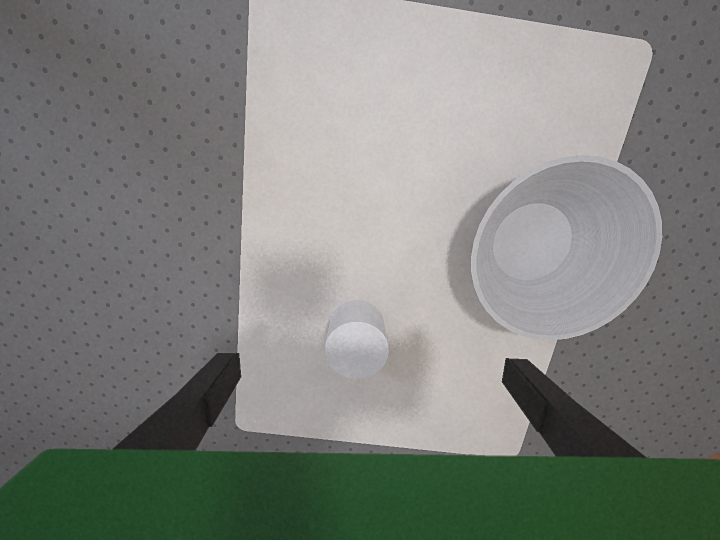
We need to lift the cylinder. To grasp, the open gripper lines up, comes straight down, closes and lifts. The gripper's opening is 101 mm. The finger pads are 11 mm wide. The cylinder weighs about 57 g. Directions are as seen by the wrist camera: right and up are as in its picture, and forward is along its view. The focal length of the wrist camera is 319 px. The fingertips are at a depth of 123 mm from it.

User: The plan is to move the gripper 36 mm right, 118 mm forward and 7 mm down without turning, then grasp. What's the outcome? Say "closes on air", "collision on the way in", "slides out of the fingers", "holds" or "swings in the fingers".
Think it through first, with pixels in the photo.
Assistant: Open fingertips: (346, 328) and (480, 330)
Their height above the table: 21 mm
Way in: a finger hits the cylinder at (344, 347).
Answer: collision on the way in
